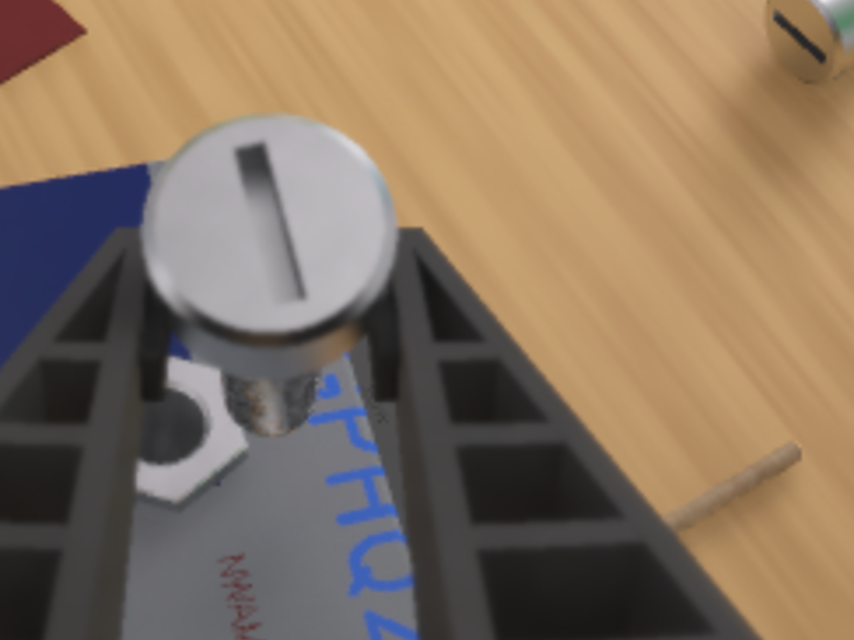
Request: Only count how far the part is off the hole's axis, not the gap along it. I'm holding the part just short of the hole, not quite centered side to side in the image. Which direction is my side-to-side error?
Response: Rightward.
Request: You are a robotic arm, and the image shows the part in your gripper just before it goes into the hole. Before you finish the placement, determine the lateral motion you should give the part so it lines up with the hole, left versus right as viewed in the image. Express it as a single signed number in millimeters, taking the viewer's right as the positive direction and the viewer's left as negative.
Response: -14.5 mm
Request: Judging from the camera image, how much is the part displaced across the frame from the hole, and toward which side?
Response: 14.5 mm toward the right
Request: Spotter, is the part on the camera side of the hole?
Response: Yes
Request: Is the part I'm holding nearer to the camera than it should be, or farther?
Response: It's nearer than it should be.
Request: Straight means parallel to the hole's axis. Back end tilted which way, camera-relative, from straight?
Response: Toward the camera.
